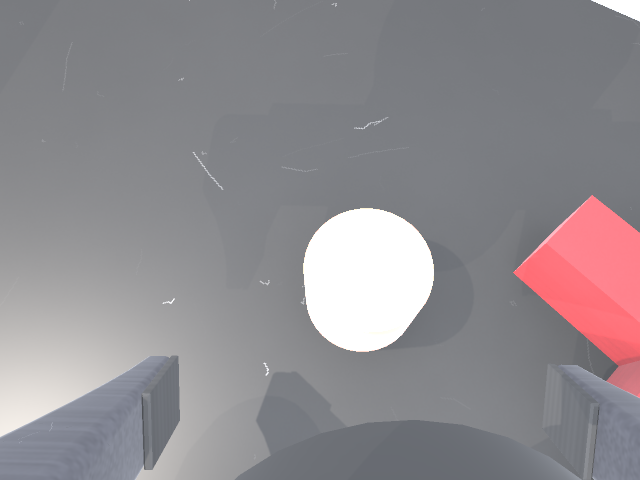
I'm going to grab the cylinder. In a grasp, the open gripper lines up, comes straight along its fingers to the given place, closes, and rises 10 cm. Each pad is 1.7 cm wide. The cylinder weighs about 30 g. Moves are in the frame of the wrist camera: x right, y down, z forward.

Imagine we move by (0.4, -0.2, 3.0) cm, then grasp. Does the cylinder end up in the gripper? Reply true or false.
false

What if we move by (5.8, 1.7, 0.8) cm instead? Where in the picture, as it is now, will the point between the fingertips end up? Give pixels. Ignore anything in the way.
(584, 448)

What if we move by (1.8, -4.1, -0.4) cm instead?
(439, 223)
